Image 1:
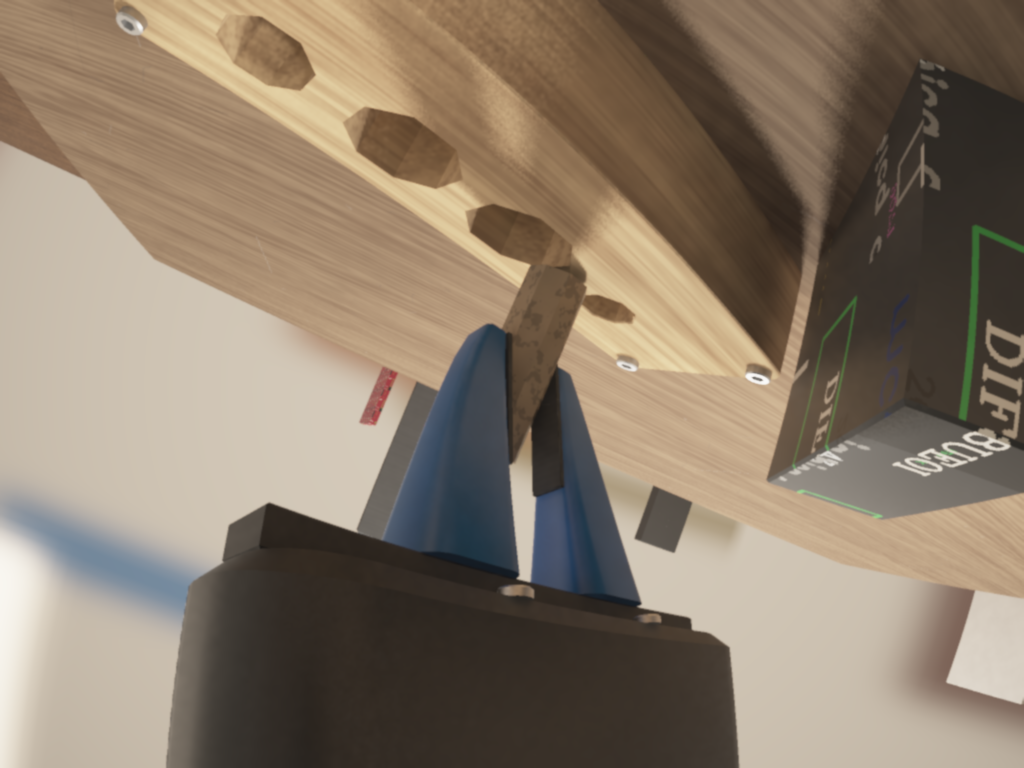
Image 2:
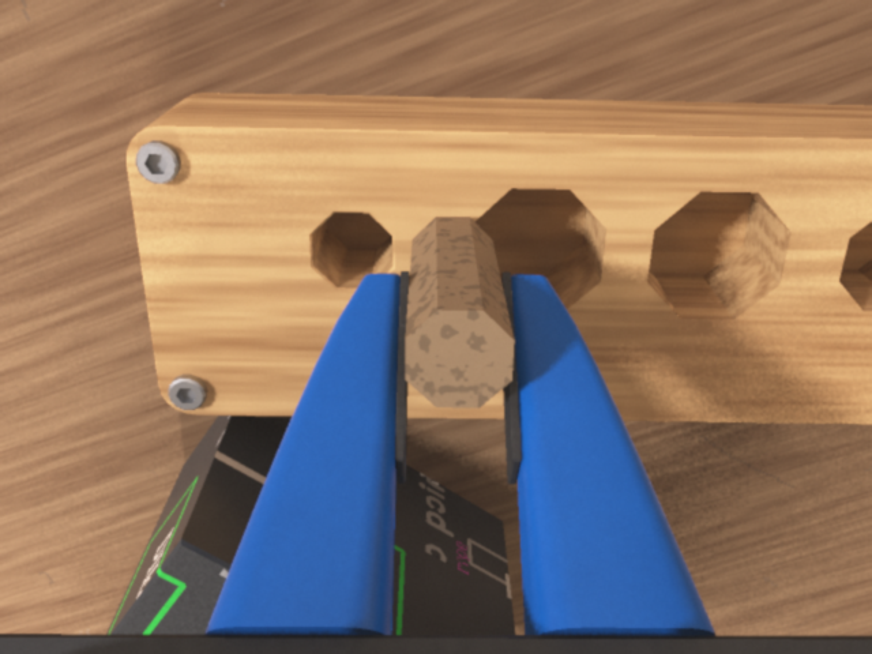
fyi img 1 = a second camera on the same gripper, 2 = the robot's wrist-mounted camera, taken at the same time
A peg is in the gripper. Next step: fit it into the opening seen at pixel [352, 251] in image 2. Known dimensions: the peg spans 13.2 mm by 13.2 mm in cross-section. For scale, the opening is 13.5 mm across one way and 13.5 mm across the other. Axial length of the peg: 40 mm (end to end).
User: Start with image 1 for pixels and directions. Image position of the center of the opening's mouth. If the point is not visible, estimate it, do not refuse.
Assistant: (606, 309)
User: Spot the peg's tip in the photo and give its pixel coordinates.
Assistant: (558, 280)
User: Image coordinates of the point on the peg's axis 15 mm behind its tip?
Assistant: (532, 341)
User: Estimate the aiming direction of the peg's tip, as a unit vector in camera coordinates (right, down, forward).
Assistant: [0.39, -0.91, 0.16]
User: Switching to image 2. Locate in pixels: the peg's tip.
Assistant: (452, 255)
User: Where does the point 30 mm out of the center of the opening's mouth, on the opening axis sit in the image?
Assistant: (333, 330)
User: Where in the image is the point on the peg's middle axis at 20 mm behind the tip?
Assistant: (455, 299)
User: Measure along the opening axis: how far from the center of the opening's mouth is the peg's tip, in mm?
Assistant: 1.9 mm
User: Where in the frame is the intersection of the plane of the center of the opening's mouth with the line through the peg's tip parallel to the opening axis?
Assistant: (451, 251)
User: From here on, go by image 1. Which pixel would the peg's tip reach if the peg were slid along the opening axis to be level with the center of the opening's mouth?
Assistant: (561, 273)
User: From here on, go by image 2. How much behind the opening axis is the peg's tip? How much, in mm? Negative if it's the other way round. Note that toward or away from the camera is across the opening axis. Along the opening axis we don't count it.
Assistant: -1.9
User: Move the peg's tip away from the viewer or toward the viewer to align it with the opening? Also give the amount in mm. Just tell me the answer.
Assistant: 1.9 mm away
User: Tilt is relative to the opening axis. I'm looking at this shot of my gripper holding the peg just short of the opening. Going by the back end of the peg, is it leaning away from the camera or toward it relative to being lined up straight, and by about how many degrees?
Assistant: Toward the camera, 2°
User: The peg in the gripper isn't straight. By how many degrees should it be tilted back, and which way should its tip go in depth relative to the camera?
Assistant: 2°, tip toward the camera
